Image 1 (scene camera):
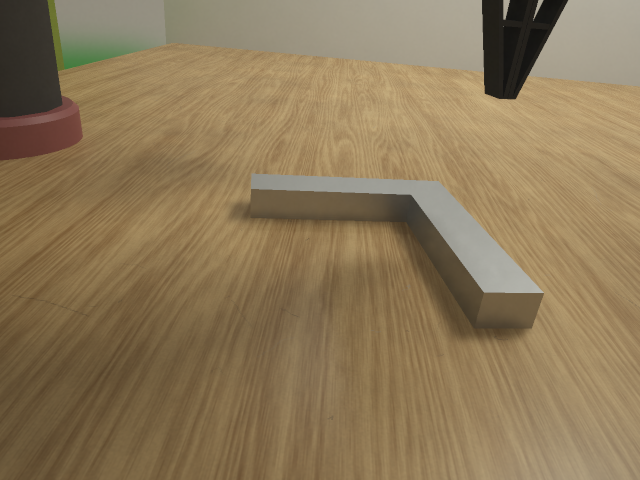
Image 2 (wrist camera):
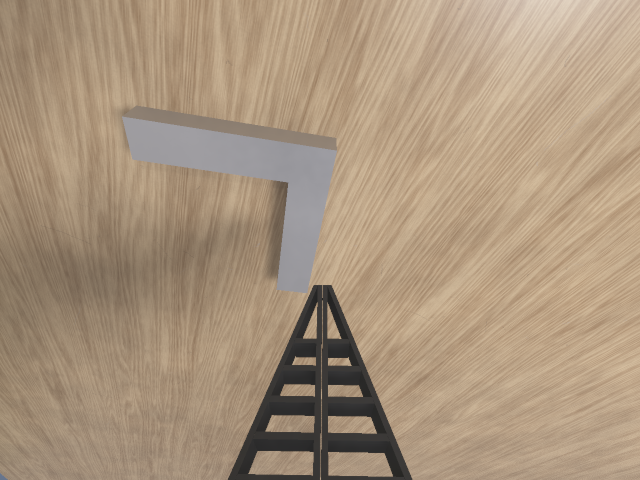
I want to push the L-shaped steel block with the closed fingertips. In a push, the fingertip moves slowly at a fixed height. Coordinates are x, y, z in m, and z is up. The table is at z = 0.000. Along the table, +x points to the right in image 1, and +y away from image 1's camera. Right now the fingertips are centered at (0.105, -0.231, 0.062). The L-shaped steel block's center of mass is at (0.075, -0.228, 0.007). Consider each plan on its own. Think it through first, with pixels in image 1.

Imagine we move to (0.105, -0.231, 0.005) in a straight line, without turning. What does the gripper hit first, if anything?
Path of the gripper's tip: (499, 96) to (466, 233)
Height above the table: 0.062 m to 0.005 m
After 0.049 m, a finger hits the L-shaped steel block at (474, 219).
Answer: The L-shaped steel block

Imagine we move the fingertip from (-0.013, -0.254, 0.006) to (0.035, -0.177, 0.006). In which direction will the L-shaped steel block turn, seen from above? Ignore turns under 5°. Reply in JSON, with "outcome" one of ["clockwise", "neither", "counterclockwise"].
Center of mass: (396, 220)
Path: (174, 232) to (306, 175)
Looking along the push, its line passes 0.061 m left of the center of mass.
Pushing on the left turns it clockwise.
Answer: {"outcome": "clockwise"}
